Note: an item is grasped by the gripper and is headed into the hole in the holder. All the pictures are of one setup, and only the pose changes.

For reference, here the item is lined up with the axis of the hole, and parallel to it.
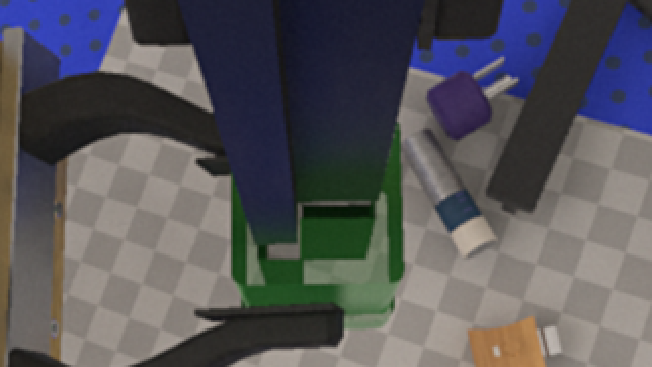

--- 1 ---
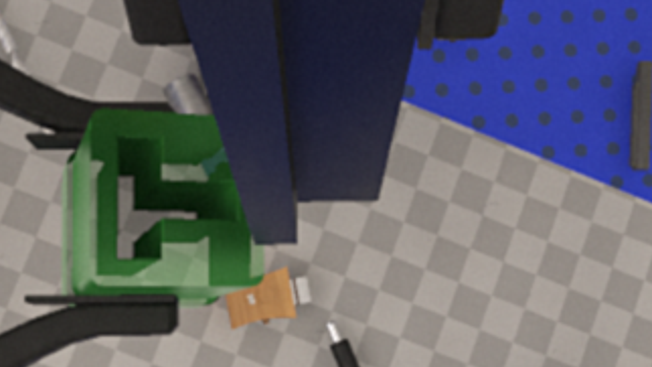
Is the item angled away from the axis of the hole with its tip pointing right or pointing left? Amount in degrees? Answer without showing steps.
Right, 18 degrees
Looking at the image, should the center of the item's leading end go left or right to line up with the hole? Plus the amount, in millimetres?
Left, 24.3 mm
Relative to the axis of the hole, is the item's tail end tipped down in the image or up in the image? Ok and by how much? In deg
Up, 6 degrees
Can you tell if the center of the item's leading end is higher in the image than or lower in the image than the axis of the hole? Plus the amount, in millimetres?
Higher, 1.5 mm
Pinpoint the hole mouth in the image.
[179, 198]

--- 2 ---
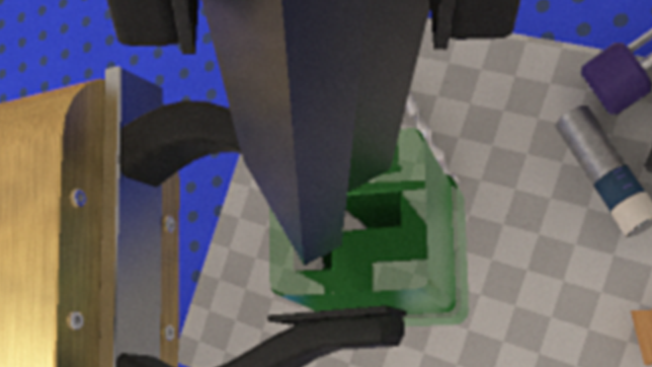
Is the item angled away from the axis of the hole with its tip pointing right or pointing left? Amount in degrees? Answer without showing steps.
Left, 15 degrees
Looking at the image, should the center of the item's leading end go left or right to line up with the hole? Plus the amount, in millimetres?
Left, 2.2 mm
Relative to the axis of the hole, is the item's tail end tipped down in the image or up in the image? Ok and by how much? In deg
Up, 1 degree
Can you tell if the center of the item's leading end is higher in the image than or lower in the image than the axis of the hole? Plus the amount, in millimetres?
0.0 mm
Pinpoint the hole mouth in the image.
[345, 212]

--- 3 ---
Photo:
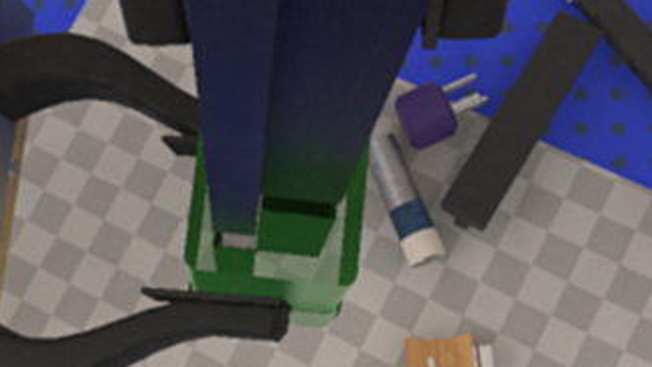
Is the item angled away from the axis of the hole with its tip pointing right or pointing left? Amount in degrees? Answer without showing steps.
0 degrees
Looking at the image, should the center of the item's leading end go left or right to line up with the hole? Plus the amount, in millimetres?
0.0 mm
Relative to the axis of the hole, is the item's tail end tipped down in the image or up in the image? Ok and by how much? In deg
0 degrees
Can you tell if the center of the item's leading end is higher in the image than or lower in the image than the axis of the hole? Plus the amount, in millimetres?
Higher, 0.2 mm
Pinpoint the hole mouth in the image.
[278, 192]

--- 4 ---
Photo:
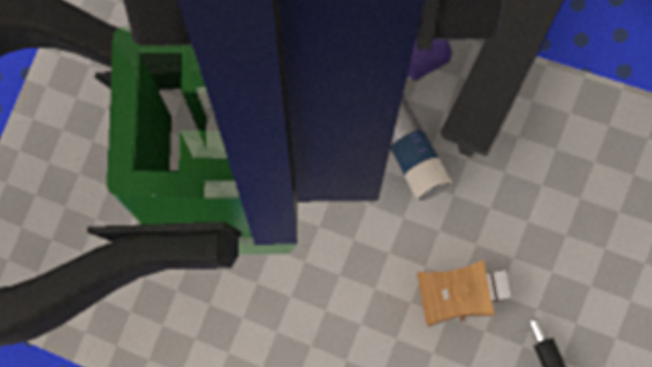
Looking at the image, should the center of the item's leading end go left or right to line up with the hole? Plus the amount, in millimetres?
Left, 19.4 mm
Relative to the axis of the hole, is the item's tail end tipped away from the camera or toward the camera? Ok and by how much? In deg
Away, 3 degrees
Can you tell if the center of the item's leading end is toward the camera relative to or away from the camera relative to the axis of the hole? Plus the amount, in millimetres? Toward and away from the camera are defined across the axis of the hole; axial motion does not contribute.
Toward, 21.0 mm
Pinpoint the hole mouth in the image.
[197, 110]

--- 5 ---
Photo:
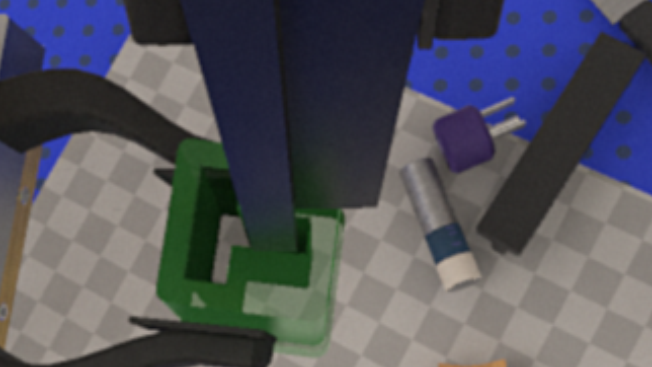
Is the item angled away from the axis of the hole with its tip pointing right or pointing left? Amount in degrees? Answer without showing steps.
0 degrees
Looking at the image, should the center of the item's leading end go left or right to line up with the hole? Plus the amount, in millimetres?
Left, 13.5 mm
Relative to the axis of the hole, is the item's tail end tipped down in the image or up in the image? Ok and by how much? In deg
Up, 1 degree
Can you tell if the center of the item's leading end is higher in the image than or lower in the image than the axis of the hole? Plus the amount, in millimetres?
Higher, 4.0 mm
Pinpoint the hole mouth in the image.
[250, 228]
